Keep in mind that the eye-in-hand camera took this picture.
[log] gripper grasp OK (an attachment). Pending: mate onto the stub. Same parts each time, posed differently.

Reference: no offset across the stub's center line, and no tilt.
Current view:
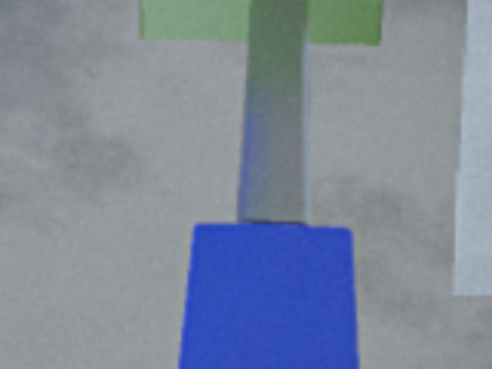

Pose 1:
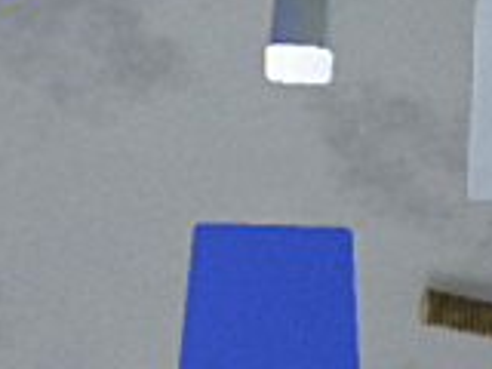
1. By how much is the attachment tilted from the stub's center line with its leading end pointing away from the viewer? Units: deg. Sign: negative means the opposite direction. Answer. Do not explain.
0
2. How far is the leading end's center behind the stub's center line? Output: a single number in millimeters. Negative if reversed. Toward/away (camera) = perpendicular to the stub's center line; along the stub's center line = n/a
2.3
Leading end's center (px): (271, 269)

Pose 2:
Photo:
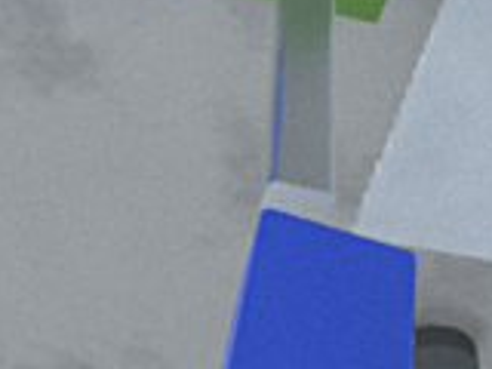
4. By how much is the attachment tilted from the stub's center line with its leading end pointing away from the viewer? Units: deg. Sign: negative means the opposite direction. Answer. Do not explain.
3
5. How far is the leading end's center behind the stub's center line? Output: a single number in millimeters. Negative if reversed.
-6.5
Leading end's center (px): (326, 270)

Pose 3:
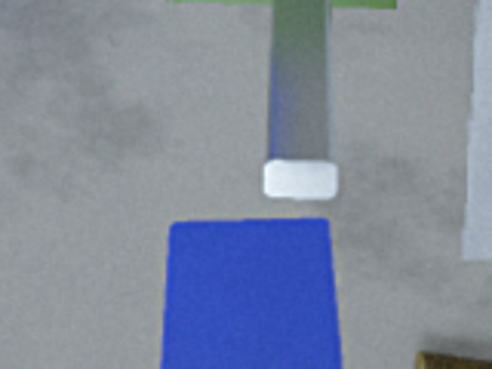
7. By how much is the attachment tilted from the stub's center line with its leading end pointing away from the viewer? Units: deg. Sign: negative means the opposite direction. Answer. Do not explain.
-3
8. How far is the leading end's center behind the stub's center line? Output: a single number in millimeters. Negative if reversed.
-0.1
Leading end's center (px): (249, 261)

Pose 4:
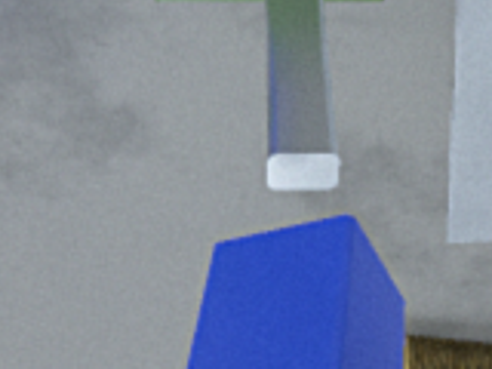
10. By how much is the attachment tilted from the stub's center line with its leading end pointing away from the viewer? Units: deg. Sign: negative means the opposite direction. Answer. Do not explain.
1
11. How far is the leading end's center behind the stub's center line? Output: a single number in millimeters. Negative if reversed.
0.0
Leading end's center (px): (309, 272)

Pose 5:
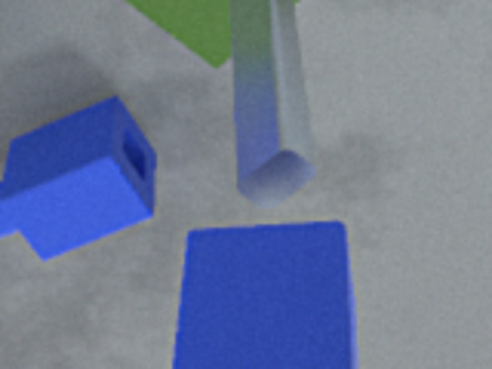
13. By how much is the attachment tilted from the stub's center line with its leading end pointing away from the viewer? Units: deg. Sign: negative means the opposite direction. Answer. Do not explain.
-1
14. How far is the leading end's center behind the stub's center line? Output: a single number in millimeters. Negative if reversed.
4.0
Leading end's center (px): (272, 269)

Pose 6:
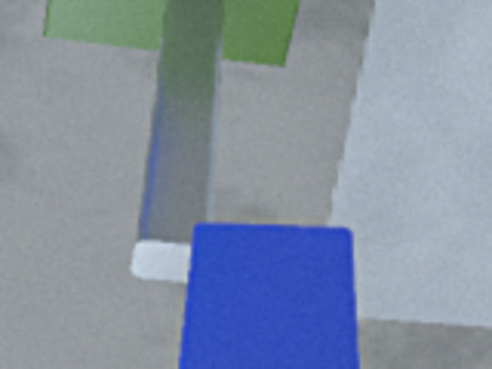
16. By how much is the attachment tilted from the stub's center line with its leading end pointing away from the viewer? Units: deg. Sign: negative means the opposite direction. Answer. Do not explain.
0
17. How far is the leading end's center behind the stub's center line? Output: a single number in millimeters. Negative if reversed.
-1.6
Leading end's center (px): (271, 269)

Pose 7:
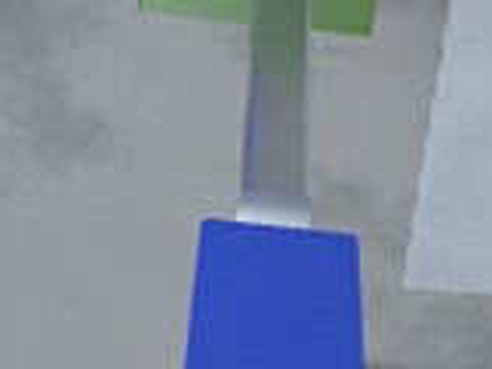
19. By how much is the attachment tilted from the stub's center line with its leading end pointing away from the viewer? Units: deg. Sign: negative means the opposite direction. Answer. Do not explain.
0
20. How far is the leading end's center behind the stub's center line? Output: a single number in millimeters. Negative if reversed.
0.0
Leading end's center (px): (272, 271)
